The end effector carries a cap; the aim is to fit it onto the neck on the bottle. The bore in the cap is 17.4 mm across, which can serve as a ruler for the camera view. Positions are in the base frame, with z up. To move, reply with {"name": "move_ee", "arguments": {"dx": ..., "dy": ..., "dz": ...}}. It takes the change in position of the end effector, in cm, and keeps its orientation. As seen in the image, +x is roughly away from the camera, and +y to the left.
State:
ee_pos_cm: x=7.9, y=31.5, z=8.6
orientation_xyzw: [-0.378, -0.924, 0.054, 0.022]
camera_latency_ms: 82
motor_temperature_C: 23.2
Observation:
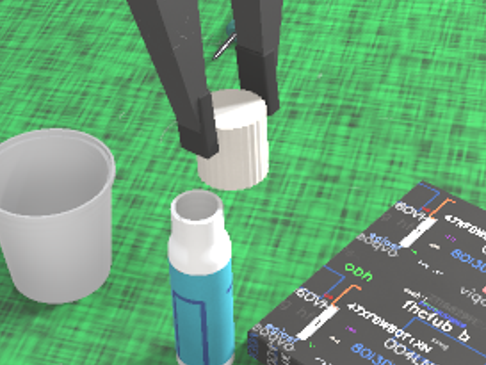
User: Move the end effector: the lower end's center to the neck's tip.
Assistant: {"name": "move_ee", "arguments": {"dx": -1.1, "dy": 1.1, "dz": -0.5}}

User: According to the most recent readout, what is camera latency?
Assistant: 82 ms
